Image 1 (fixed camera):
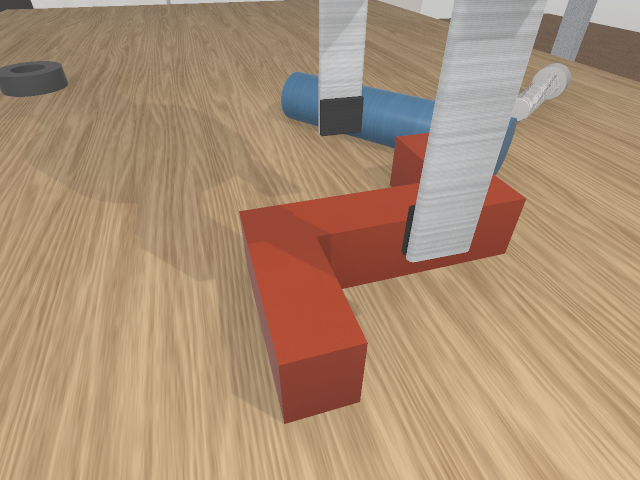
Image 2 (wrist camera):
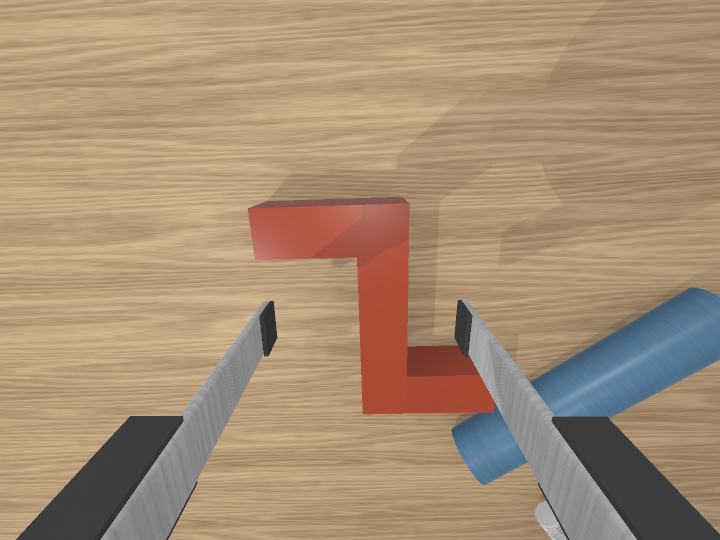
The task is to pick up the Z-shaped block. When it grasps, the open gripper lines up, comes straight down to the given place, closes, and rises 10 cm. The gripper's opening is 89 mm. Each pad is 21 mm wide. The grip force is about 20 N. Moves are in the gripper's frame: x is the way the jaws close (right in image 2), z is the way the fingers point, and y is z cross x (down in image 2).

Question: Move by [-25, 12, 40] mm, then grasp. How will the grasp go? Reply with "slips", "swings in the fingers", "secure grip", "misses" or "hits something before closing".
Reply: hits something before closing

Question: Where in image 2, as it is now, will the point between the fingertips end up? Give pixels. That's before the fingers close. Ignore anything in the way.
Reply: [326, 307]

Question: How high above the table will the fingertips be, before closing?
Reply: 15 mm
